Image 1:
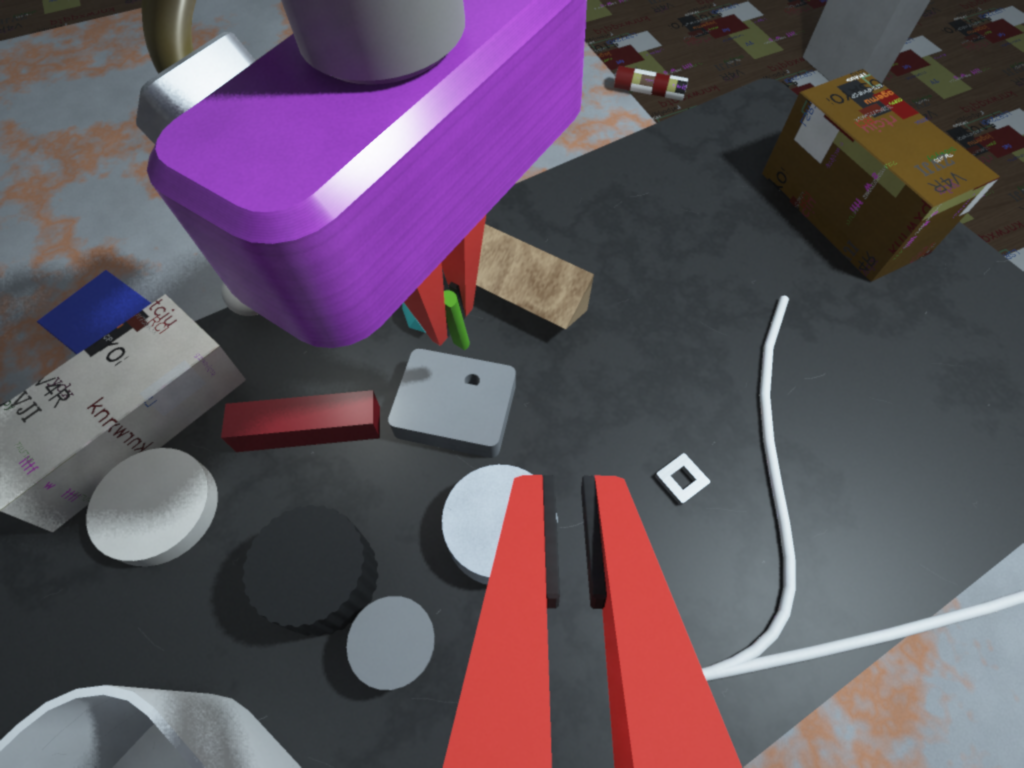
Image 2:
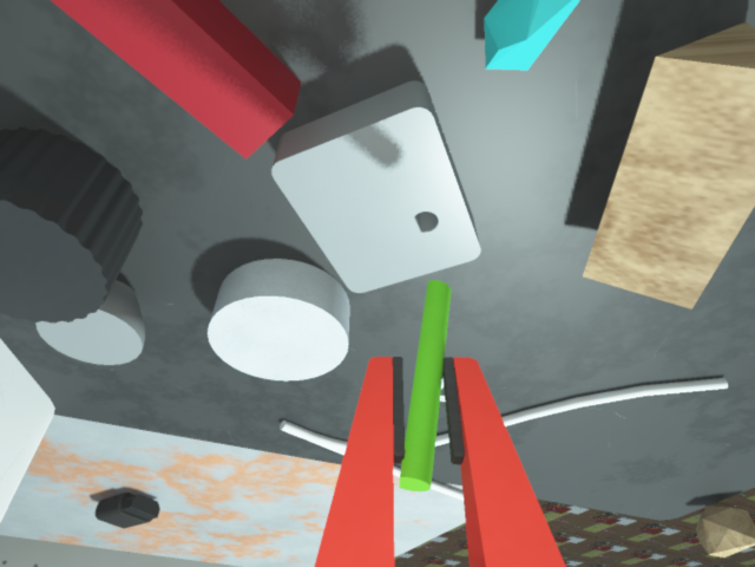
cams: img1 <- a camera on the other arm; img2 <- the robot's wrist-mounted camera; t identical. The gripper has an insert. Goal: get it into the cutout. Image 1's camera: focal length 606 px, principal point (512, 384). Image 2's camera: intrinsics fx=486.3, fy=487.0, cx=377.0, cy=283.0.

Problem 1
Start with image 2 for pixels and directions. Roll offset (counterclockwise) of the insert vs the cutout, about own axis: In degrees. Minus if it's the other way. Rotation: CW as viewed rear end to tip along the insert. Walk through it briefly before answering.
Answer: Across its tip, its midline runs from (423, 288) to (447, 291)
Matched to the cutout, that would run from (424, 291) to (447, 288)
So it's rolled about 22° clockwise
Final answer: -22
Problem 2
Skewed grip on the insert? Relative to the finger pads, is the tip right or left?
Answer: Right
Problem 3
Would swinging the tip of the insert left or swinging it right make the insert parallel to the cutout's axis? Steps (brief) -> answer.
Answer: Tip at (435, 290)
30 mm back along its center line: (421, 402)
If it were straight, that would be at (449, 399)
The difference has a component of 28.6 px left
At about 4.94 px/mm, that's 28.6 / 4.94 = 5.8 mm
Its rear end leans asin(5.8 / 30) = 11° that way, so its tip points right
Final answer: Left
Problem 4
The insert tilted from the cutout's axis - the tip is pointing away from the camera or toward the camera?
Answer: Toward
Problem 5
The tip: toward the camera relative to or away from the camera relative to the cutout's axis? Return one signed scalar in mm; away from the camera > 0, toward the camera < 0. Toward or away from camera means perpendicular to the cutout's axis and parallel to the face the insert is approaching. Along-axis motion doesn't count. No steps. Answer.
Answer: -3.9
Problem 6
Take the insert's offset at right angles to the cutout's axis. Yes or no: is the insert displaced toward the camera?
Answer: Yes
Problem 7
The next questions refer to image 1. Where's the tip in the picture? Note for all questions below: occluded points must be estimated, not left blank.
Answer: (461, 343)
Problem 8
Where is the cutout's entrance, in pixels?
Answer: (472, 380)
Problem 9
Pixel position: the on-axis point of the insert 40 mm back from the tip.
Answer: (449, 306)
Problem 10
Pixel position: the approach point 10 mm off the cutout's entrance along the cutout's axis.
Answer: (470, 370)
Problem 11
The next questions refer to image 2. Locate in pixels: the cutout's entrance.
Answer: (425, 222)
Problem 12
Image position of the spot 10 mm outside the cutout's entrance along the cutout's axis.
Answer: (427, 245)
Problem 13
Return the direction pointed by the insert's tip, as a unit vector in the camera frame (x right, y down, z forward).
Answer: [0.17, -0.76, 0.62]
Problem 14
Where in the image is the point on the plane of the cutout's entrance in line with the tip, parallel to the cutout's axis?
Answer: (425, 211)
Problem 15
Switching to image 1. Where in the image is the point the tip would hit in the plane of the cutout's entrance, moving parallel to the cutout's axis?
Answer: (465, 376)
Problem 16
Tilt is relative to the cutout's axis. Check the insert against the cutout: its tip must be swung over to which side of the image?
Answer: Left
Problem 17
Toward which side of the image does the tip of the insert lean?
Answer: Right
